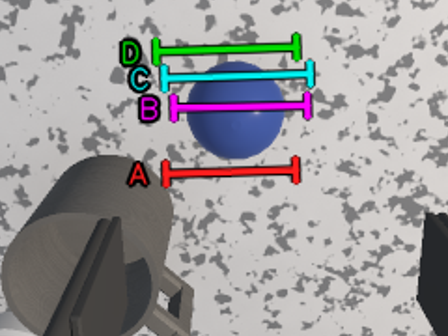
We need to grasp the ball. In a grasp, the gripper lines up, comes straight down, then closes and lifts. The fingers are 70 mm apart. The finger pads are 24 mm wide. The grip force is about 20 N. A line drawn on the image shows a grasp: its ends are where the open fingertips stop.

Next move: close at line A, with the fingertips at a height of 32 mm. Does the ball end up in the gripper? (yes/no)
no
